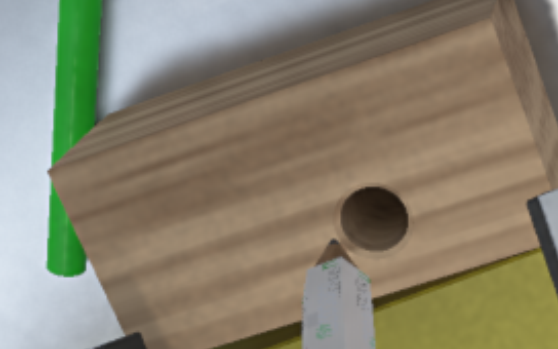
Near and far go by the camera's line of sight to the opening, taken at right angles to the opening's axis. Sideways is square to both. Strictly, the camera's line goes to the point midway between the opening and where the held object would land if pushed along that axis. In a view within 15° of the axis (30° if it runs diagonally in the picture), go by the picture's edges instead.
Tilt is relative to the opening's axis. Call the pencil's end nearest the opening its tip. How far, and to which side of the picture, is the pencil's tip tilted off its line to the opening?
10.8° to the left
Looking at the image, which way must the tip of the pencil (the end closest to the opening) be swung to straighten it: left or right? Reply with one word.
right
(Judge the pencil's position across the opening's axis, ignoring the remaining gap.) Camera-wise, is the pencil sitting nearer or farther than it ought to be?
nearer
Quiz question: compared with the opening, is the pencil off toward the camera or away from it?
Toward it
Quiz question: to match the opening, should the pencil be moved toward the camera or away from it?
Away from it
